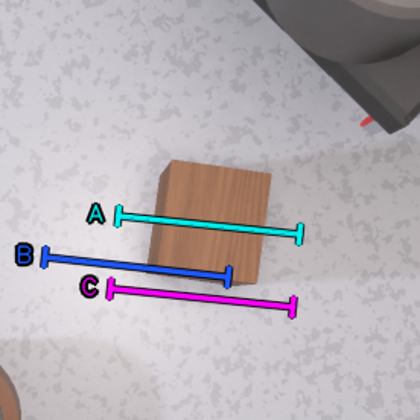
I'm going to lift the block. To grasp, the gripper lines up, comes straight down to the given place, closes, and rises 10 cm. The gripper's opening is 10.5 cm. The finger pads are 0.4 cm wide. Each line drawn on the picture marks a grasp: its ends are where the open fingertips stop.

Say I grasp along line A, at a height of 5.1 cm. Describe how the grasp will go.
It's held firmly, and lifts cleanly.
